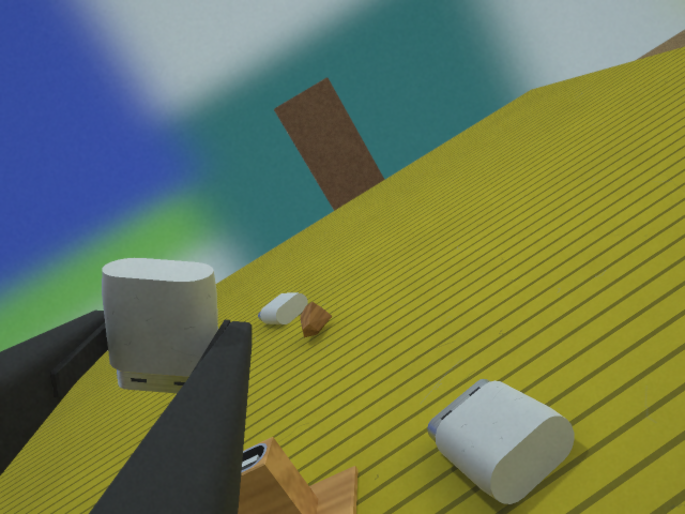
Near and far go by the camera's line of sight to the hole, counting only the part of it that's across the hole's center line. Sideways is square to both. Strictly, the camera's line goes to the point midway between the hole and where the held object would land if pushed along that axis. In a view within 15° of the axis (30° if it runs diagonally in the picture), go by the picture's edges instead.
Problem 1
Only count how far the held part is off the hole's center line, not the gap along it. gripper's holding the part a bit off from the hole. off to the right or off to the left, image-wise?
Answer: to the right
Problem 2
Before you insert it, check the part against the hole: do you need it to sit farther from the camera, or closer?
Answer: Farther
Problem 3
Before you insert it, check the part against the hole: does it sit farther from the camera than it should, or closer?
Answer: Closer
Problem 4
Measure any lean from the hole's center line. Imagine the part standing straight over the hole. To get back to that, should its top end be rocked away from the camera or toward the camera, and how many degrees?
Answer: Away from the camera, 24 degrees.
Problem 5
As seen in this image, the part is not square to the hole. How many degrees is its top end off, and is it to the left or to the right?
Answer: 25 degrees, to the right
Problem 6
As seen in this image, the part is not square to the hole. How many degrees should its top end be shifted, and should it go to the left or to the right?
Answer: 25 degrees, to the left
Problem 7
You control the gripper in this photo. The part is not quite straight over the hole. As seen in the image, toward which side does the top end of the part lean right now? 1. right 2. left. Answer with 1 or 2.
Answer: 1
